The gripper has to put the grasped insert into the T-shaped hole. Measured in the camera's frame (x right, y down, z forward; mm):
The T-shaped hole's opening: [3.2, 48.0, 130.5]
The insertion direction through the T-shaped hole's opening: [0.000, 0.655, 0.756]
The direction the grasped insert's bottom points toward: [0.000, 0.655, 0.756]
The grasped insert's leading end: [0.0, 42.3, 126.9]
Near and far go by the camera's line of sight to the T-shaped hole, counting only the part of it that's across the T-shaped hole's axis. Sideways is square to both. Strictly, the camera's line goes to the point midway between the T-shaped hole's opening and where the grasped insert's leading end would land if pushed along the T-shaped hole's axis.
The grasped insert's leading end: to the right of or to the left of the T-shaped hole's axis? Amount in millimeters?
left, 3.2 mm
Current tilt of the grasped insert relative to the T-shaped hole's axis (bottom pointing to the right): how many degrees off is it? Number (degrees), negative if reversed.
0
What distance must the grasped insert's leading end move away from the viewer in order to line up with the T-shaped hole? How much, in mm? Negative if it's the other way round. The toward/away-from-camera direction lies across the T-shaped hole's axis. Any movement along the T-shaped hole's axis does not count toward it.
-1.9
